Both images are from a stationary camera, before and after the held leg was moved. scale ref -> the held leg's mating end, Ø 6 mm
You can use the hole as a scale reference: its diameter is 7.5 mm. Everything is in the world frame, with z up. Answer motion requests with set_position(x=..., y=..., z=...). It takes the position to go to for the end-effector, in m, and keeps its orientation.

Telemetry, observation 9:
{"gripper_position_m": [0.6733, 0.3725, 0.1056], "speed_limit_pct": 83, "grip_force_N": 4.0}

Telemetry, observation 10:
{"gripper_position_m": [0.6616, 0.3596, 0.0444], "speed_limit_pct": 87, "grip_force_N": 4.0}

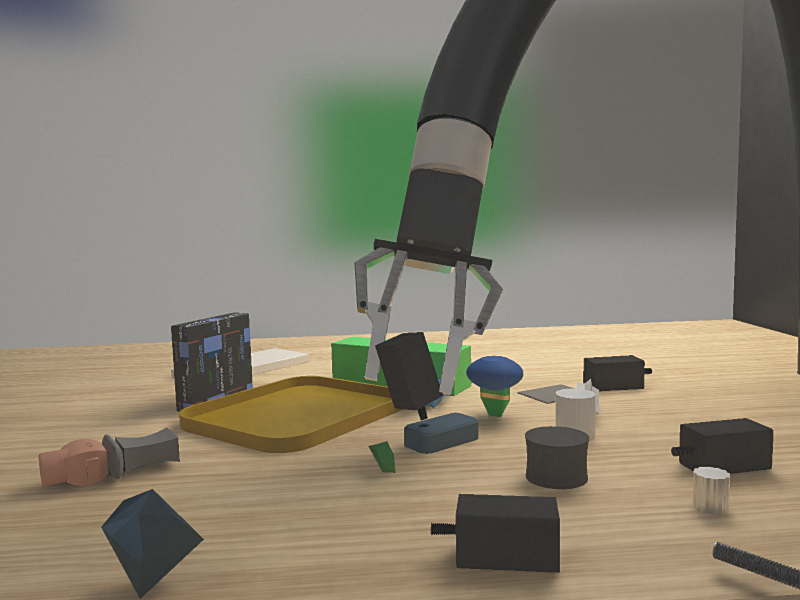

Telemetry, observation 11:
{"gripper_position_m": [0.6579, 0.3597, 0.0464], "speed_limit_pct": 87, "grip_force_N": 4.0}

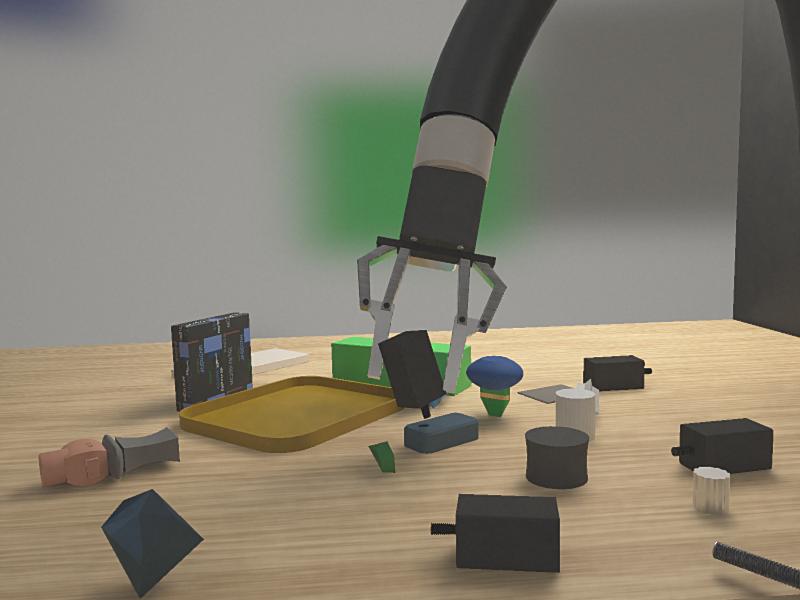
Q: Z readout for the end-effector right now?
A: 0.0464
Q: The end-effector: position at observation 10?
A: [0.6616, 0.3596, 0.0444]
